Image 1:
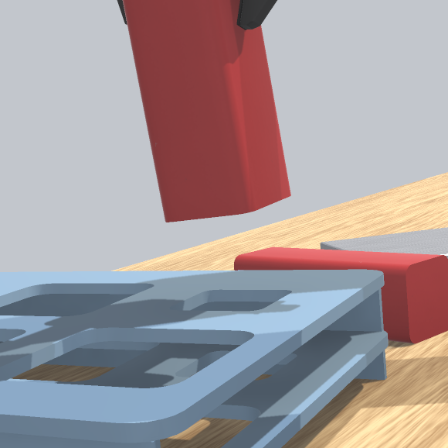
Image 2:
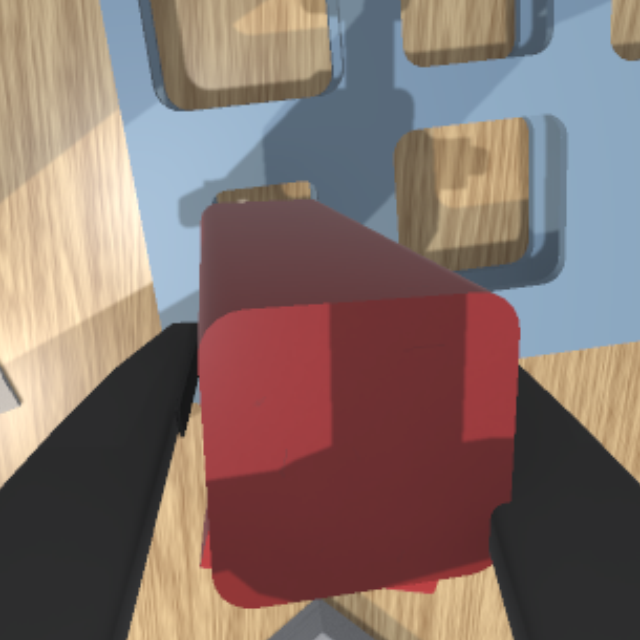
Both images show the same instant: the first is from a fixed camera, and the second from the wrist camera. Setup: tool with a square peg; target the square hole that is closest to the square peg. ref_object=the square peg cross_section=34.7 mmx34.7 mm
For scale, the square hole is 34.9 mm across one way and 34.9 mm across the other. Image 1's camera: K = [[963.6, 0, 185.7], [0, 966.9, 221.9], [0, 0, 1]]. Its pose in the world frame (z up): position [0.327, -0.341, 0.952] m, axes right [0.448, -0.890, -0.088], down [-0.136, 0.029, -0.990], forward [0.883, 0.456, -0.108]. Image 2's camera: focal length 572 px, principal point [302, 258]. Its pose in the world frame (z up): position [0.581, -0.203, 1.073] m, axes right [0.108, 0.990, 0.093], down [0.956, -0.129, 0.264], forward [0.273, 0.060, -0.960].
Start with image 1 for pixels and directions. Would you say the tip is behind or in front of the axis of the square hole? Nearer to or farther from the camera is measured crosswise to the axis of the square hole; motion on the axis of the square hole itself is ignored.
In front

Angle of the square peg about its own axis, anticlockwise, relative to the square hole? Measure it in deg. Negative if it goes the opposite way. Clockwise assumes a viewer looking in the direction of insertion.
-5

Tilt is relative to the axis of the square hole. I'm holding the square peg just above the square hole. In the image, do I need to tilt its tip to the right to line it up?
No

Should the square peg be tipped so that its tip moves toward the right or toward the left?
Its tip should move toward the left.

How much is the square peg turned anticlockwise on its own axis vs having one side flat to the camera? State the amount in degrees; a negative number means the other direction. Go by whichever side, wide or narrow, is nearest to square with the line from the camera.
-31

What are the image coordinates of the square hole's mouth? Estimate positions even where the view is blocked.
[231, 299]

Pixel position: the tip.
[228, 208]

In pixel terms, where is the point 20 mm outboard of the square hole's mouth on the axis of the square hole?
[226, 242]

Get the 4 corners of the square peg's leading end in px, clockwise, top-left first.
[159, 223], [211, 204], [295, 193], [249, 213]

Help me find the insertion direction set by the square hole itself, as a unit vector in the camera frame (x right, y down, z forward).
[0.09, 0.99, 0.11]

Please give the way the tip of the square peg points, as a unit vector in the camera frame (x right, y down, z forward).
[0.19, 0.98, 0.12]

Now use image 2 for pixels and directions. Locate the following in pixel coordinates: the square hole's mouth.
[270, 237]

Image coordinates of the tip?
[266, 263]

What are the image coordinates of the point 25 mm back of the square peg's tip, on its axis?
[277, 284]

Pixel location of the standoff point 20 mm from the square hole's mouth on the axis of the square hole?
[272, 253]

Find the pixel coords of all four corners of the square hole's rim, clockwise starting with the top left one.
[209, 192], [316, 179], [326, 280], [225, 293]

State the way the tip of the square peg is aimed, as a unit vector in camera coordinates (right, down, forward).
[-0.17, -0.20, 0.97]

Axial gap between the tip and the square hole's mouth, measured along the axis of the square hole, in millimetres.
31.8 mm

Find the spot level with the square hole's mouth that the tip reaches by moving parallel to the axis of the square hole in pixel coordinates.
[263, 237]

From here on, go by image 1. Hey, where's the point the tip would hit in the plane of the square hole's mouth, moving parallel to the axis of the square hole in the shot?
[236, 300]
